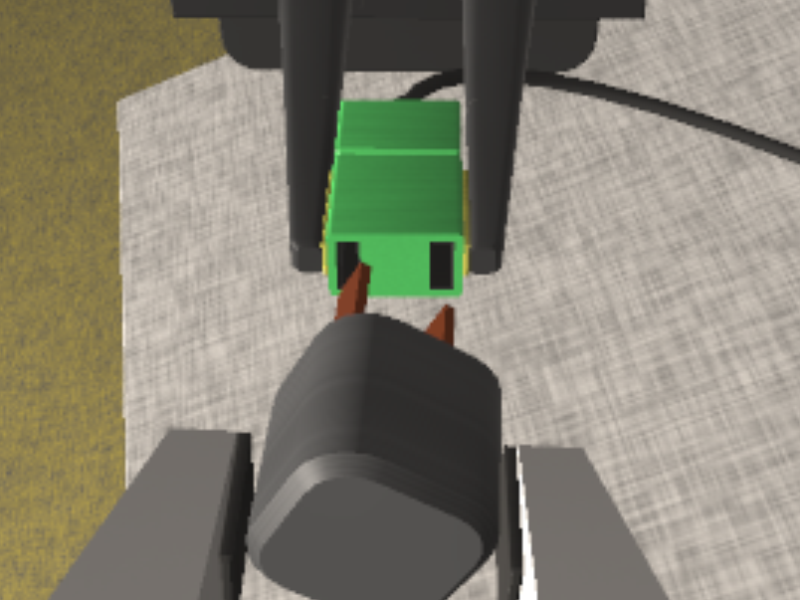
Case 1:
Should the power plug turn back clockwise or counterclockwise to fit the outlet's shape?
counterclockwise
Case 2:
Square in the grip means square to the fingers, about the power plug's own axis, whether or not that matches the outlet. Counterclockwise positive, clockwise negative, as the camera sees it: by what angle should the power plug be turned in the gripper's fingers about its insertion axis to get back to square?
27.2°
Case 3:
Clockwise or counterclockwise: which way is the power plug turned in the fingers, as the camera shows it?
clockwise
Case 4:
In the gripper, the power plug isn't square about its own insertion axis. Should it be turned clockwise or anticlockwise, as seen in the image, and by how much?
anticlockwise, 27.2°
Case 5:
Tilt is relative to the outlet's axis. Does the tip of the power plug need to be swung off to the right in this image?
No.
